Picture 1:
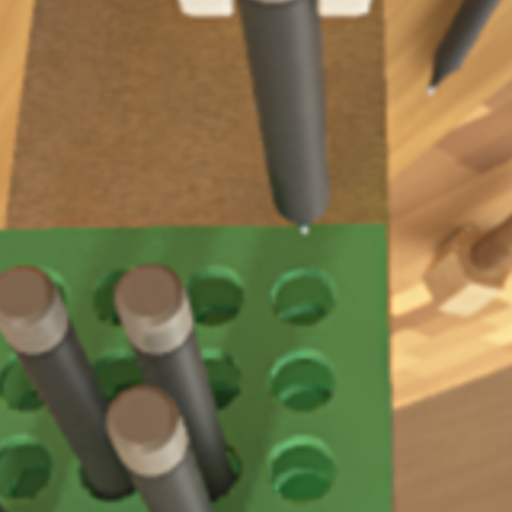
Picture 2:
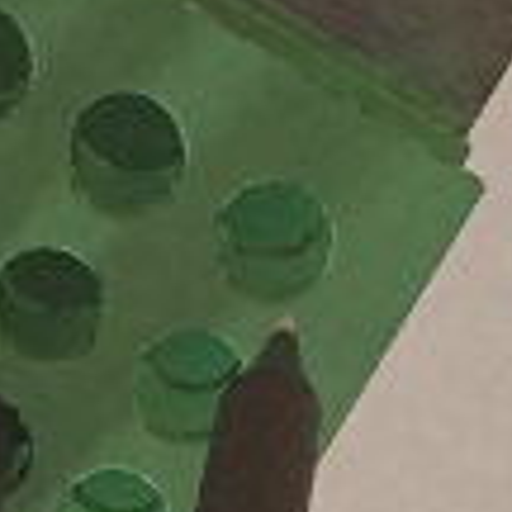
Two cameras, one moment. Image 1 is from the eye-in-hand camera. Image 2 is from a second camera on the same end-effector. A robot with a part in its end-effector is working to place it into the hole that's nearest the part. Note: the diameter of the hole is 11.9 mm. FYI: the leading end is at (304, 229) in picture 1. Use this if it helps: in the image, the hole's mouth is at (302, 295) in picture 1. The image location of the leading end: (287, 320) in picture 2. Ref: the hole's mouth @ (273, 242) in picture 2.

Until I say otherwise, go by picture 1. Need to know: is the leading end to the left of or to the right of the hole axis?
Right
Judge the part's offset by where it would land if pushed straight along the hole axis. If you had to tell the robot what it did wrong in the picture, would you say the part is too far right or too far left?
I'd say it's too far right.
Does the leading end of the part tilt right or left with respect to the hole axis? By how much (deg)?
1 degree right
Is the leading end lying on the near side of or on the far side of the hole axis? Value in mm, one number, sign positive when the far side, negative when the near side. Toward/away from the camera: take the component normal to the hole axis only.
0.0
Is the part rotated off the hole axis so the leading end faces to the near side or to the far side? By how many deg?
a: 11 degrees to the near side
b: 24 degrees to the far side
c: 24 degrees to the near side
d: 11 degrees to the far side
d
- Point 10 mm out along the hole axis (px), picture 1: (301, 272)
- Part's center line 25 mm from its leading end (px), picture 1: (299, 183)
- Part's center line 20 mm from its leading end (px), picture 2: (268, 422)
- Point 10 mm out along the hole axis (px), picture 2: (274, 267)
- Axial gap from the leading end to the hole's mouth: 26.9 mm
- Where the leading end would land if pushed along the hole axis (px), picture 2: (283, 247)
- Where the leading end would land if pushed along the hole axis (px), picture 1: (309, 294)
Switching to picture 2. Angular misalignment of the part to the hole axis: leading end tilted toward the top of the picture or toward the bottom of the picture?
Up
